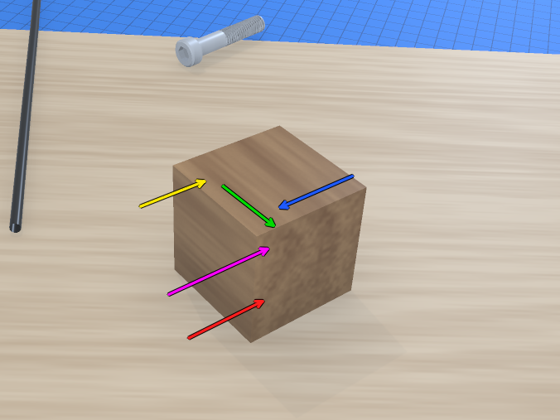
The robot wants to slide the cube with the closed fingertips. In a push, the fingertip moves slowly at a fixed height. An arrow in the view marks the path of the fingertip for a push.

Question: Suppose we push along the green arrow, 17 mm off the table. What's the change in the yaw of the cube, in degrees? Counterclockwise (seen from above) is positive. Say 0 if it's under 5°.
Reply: -12
